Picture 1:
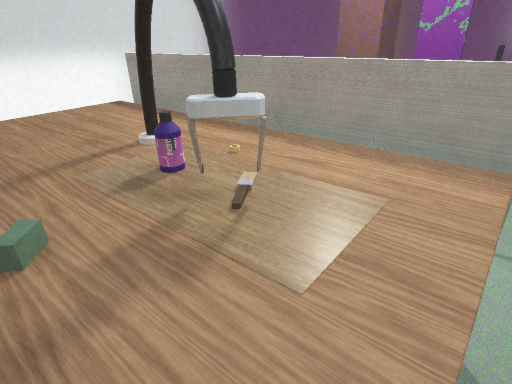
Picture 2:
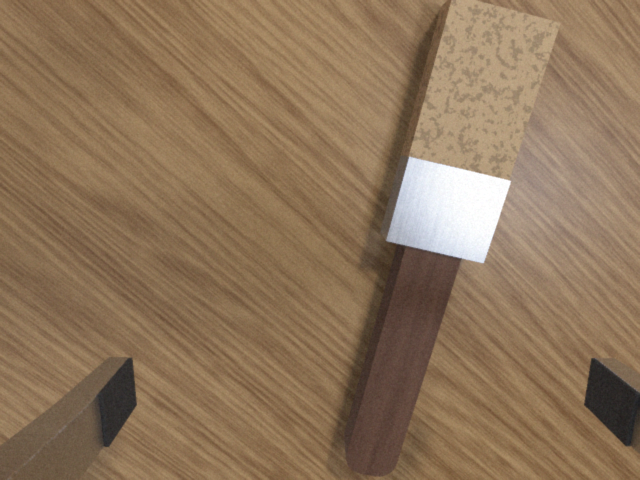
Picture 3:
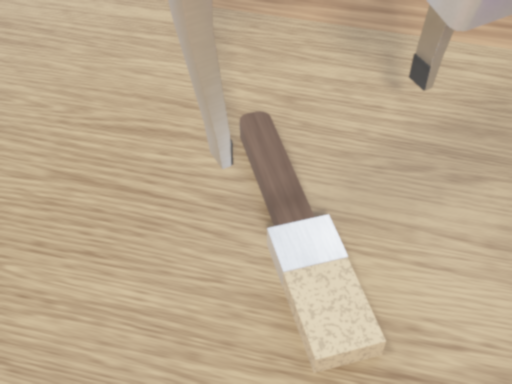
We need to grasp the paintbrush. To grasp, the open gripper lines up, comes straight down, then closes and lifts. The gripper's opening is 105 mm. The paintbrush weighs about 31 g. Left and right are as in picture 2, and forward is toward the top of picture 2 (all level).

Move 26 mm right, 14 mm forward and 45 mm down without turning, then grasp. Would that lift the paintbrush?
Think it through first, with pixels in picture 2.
Open fingertips: (266, 267) and (589, 269)
Their height above the table: 7 mm
Way in: clear.
The fingers overlap it by 6 mm from their tips.
Width at the pads: 27 mm
Once gripped, the pads press on it about 10° from head-on.
Weight: about 31 g
Center of mass: (431, 241), 8 mm horizontally from the middle of where it's gripped
The pads can hold that.
Answer: Yes

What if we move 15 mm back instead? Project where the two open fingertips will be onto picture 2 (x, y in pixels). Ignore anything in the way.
(141, 438) and (578, 438)

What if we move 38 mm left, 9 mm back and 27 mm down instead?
(42, 359) and (399, 359)
